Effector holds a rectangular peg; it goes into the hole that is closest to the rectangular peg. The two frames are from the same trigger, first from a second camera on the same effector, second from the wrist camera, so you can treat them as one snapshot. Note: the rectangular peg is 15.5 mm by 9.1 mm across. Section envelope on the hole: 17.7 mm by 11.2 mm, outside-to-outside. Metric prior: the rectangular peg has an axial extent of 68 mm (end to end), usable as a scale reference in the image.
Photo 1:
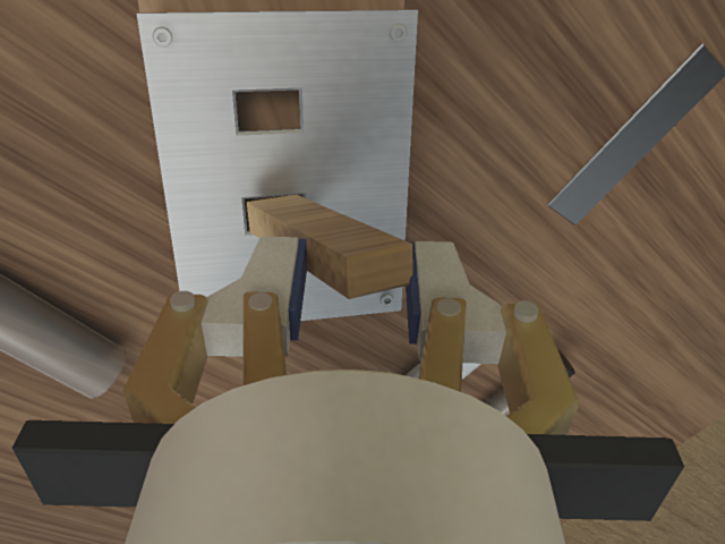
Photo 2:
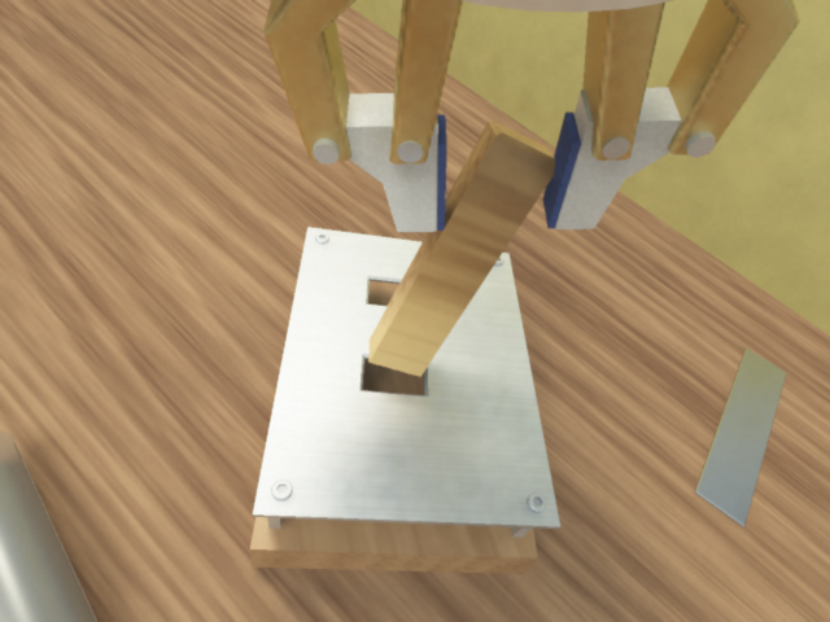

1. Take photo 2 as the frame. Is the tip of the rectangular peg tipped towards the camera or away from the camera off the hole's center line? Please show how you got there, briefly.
If it were straight, the rectangular peg would be seen about 36° from end-on
It's seen about 52° from end-on
Its rear end leans 52 - 36 = 16° away from the camera, so its tip points towards the camera
Answer: Towards

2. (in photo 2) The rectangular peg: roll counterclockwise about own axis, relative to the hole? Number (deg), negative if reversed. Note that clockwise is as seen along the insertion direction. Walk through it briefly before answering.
Across its tip, its midline runs from [370, 353] to [415, 366]
Matched to the hole, that would run from [370, 353] to [415, 366]
So it's rolled about 0°
Answer: 0

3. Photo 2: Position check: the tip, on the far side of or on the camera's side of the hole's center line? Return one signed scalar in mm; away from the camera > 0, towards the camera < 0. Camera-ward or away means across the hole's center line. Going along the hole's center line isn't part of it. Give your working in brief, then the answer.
Photo 2: tip at [393, 360], hole at [394, 374]
Photo 1: tip at [272, 212], hole at [275, 214]
Let g be the gap along the axis, d the offset away from photo 2's camera, and s the offset to the right in photo 2
s ≈ -1.4 mm
In photo 2 it looks 3.8 mm out along the axis: 0.56 g + 0.83 d + 0.01 s = 3.8
In photo 1 it looks -0.6 mm out along the axis: 0.42 g - 0.86 d + 0.28 s = -0.6
Solving: g = 3.7 mm, d = 2.1 mm
Answer: +2.1

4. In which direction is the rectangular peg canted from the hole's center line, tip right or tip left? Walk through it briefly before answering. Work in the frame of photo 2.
Tip at [393, 360]
50 mm back along its center line: [482, 212]
If it were straight, that would be at [427, 223]
The difference has a component of 51.7 px right
At about 4.58 px/mm, that's 51.7 / 4.58 = 11.3 mm
Its rear end leans asin(11.3 / 50) = 13° that way, so its tip points left
Answer: Left
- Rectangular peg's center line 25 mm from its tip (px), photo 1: [303, 229]
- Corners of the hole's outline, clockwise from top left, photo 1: [244, 199], [303, 195], [304, 228], [247, 232]
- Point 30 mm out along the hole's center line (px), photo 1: [284, 261]
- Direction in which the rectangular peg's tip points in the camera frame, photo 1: [-0.46, -0.26, 0.85]
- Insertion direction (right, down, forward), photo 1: [-0.20, -0.50, 0.85]
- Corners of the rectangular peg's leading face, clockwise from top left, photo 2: [370, 345], [414, 357], [416, 375], [370, 362]
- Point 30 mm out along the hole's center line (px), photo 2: [412, 306]
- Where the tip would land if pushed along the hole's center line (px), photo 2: [391, 367]
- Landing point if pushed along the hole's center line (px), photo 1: [271, 207]

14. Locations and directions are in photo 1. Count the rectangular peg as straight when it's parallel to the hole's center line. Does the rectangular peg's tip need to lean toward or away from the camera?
It needs to lean toward the camera.
